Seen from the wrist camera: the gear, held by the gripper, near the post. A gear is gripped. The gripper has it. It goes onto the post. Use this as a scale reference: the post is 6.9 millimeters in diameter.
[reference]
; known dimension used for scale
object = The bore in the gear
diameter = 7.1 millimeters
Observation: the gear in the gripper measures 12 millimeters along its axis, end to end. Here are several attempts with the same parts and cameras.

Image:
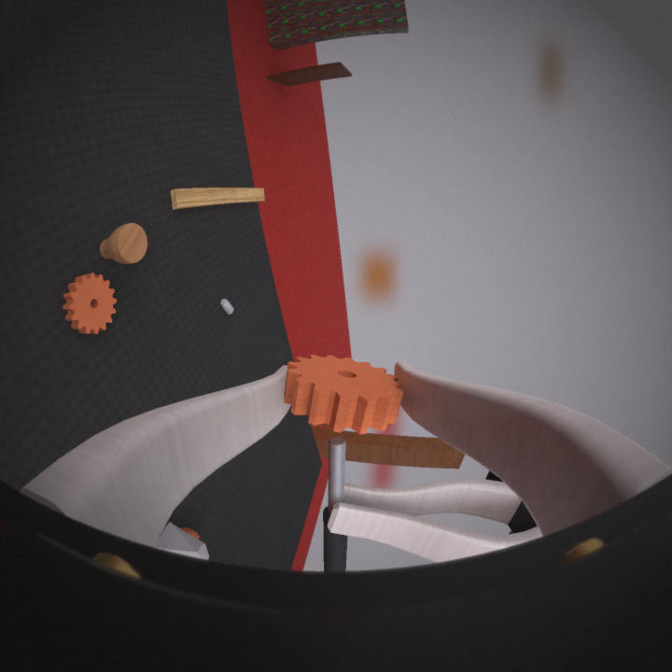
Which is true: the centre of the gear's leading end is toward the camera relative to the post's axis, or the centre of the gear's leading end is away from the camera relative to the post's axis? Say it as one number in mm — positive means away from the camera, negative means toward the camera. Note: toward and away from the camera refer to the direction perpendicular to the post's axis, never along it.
0.3
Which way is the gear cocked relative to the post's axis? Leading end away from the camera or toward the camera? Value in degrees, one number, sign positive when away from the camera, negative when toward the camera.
6
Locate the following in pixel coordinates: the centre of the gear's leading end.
x=340, y=403

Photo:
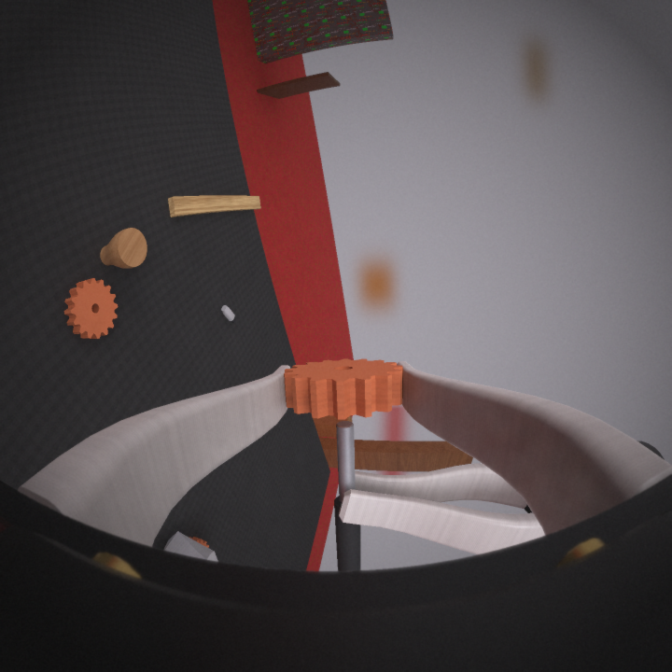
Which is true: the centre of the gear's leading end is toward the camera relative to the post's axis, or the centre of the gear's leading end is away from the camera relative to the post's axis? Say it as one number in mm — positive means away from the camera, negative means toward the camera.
0.0
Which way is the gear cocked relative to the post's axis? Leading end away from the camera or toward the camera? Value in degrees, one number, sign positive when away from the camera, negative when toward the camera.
0
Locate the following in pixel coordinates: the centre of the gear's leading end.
x=344, y=399

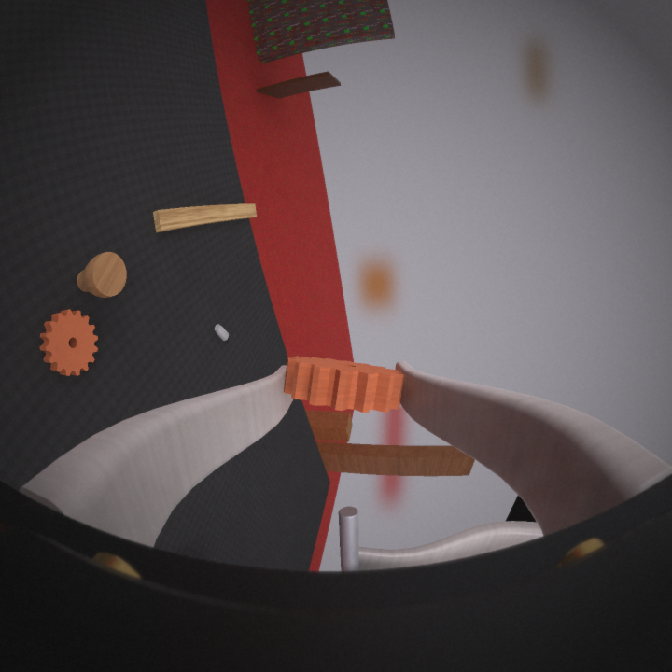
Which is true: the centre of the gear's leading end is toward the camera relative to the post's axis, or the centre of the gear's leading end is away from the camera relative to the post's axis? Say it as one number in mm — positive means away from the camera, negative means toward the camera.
25.6
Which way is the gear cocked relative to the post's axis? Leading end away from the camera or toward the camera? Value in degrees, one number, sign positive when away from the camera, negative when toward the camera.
-5
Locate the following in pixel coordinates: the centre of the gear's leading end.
x=341, y=396

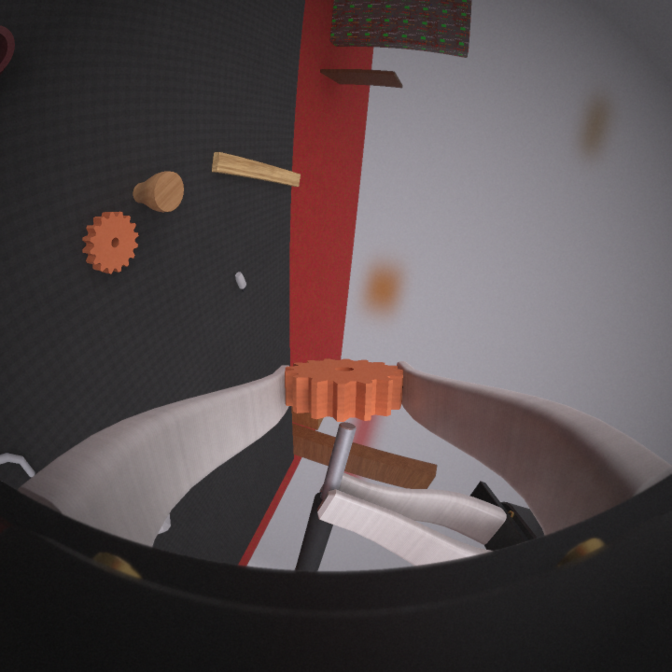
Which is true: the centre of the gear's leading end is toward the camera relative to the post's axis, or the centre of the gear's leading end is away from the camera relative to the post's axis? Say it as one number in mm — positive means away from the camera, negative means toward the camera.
-0.6
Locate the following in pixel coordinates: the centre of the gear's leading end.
x=343, y=400

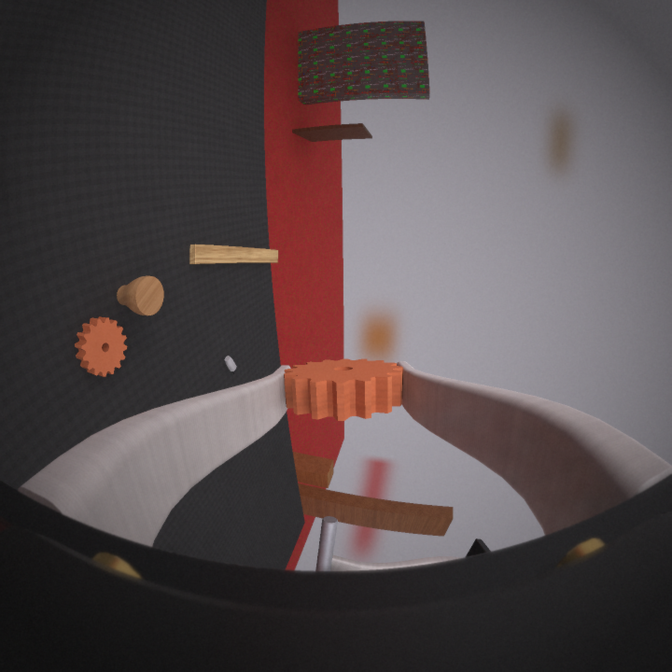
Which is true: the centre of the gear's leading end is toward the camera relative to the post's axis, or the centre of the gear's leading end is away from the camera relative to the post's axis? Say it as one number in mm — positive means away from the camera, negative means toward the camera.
-5.5
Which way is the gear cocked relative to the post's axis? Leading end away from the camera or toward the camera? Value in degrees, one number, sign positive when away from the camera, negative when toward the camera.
10
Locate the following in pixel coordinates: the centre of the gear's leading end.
x=344, y=400

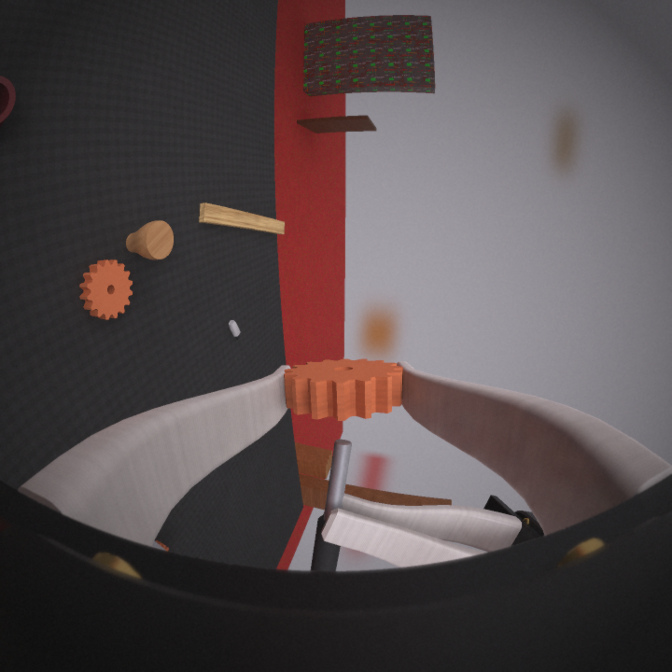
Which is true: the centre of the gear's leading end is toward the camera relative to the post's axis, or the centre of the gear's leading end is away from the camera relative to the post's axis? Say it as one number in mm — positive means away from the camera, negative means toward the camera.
-1.1
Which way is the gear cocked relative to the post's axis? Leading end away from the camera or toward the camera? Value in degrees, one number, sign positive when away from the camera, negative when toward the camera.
9
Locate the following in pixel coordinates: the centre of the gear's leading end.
x=344, y=400

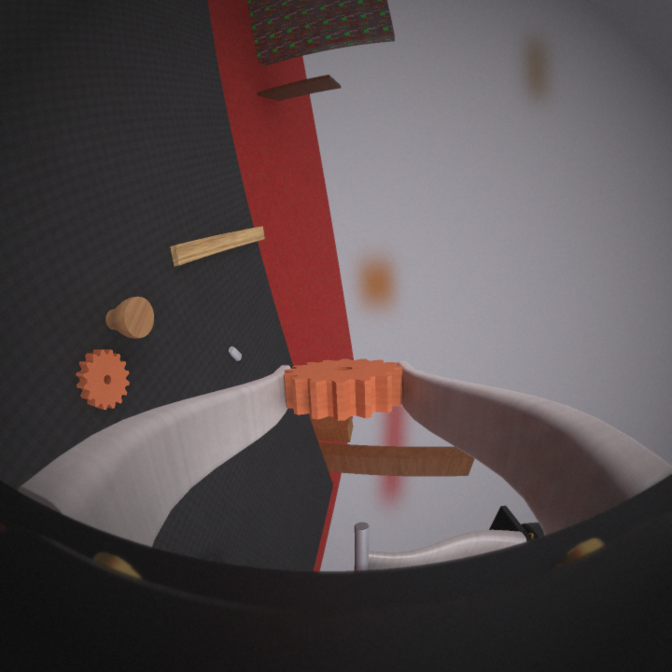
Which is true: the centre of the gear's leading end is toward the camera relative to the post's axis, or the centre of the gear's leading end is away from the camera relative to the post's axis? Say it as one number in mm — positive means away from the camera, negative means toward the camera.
-0.4
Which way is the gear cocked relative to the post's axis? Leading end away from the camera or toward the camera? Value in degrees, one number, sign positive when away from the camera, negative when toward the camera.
0
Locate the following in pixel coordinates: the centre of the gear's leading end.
x=344, y=399
